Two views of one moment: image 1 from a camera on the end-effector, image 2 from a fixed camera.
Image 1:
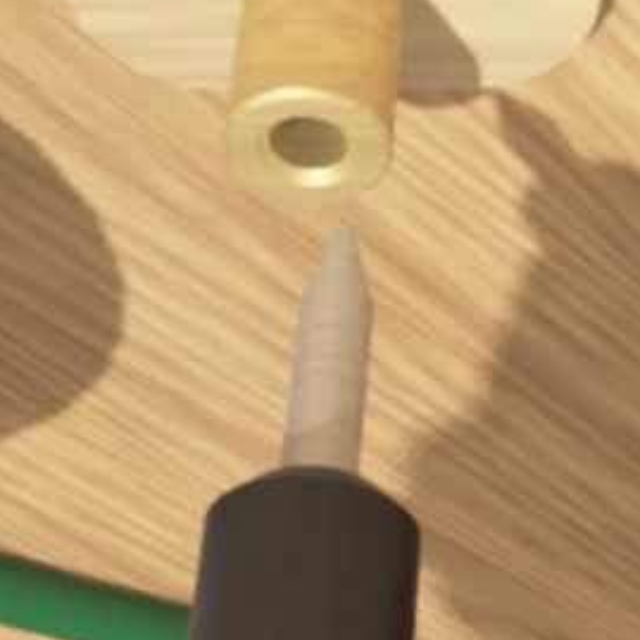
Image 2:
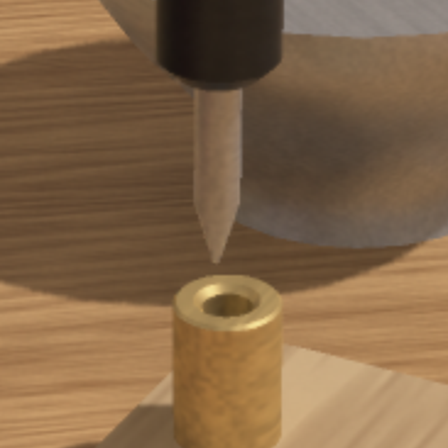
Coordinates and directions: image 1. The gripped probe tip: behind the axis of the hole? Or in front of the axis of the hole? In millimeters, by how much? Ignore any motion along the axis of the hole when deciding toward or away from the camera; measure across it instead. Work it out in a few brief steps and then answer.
Image 1: tip at (345, 220), hole at (308, 152)
Image 2: tip at (215, 261), hole at (227, 300)
Let g be the gap along the axis, d the offset away from image 1's camera, and s the offset to the right in image 1
s ≈ 2.9 mm
In image 1 it looks 4.2 mm out along the axis: 0.75 g + 0.66 d - 0.01 s = 4.2
In image 2 it looks -1.2 mm across the axis (right is positive): -0.8 d - 0.6 s = -1.2
Solving: g = 6.2 mm, d = -0.7 mm
Answer: in front, 0.7 mm
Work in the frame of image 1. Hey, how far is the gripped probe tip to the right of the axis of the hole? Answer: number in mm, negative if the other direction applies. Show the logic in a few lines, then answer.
Tip at (345, 220), hole at (308, 152)
Gap along the axis ≈ 6.3 mm
Pushed straight in, it lands at (351, 149)
Its miss has a component of 42.9 px to the right
Scale that way ≈ 14.68 px/mm
Offset = 42.9 / 14.68 = 2.9 mm
Answer: 2.9
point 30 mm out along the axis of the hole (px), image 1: (269, 530)
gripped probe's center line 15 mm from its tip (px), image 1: (326, 405)
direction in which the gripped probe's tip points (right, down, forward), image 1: [0.02, -0.83, 0.56]
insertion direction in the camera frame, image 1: [0.00, -0.83, 0.55]
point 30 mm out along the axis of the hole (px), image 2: (227, 46)
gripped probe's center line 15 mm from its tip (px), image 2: (217, 134)
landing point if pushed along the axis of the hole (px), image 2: (216, 313)
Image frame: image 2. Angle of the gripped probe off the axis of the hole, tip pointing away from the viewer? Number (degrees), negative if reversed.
0
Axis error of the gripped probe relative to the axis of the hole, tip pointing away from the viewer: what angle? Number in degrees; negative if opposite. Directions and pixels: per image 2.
0
